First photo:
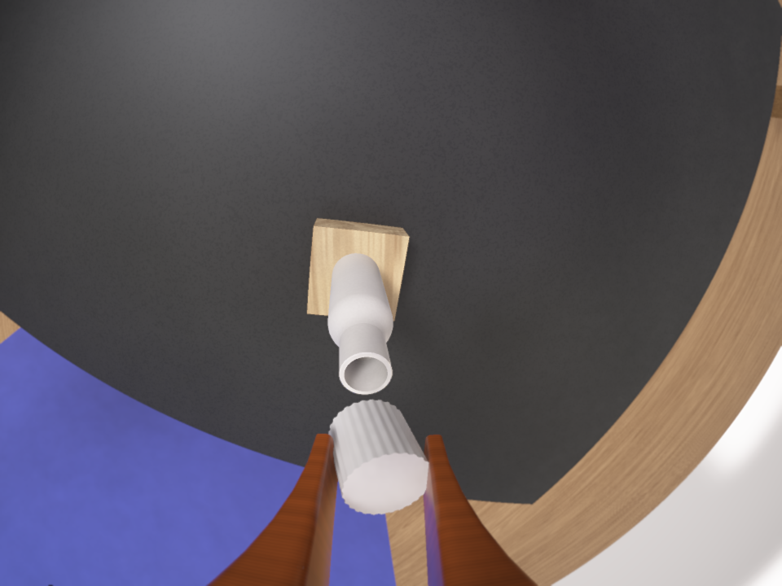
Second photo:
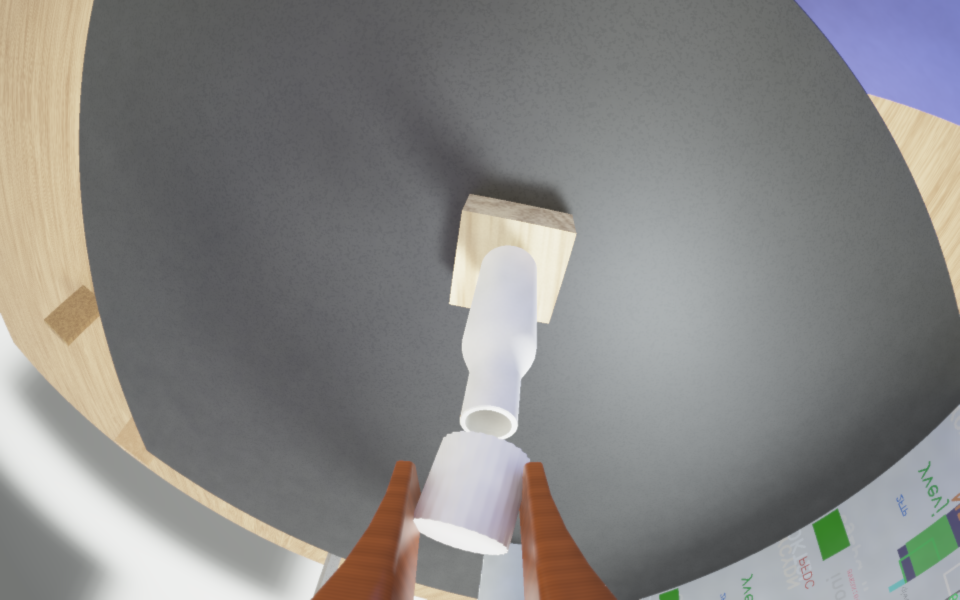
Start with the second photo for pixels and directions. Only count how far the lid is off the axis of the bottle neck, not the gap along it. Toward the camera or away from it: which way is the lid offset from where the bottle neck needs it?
Toward

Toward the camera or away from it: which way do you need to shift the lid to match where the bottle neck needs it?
Away

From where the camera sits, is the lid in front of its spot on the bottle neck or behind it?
in front

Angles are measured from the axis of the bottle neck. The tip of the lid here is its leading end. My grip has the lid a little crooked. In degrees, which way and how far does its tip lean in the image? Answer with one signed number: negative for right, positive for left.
-8.4°

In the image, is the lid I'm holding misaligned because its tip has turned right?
Yes

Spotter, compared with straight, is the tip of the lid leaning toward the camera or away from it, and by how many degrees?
Toward the camera, 7.4°

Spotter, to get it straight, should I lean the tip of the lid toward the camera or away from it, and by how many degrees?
Away from the camera, 7.4°
